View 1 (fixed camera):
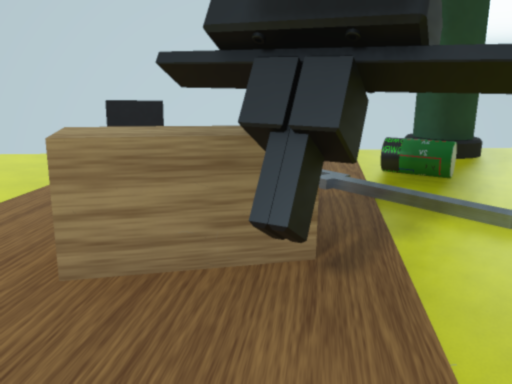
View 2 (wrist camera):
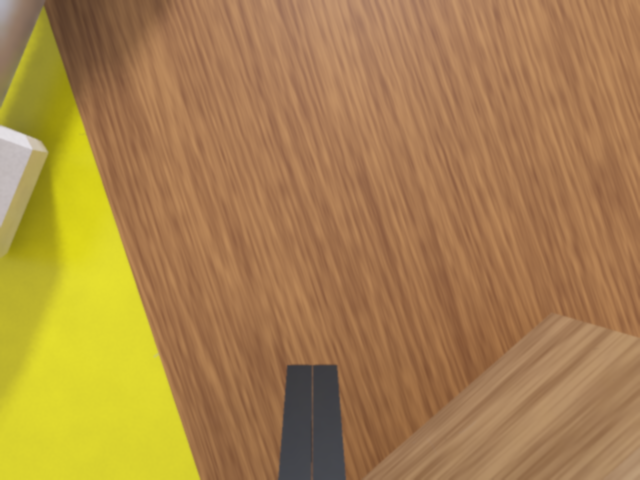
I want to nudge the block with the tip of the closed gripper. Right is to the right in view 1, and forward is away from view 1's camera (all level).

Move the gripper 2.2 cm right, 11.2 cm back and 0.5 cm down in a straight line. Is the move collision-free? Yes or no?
Yes
